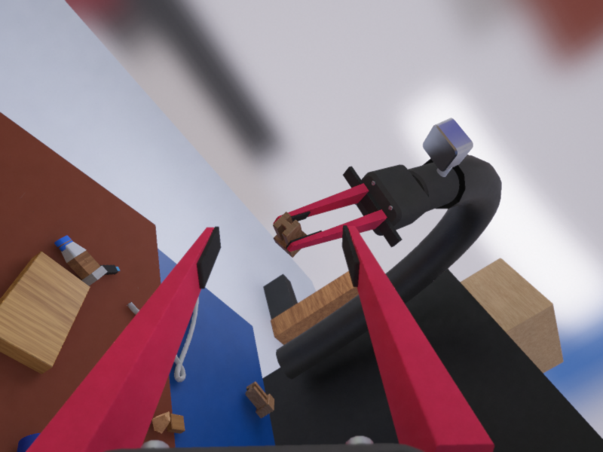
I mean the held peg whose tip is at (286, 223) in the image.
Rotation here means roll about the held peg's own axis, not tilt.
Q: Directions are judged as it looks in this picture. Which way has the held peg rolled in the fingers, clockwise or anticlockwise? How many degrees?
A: anticlockwise, 18°
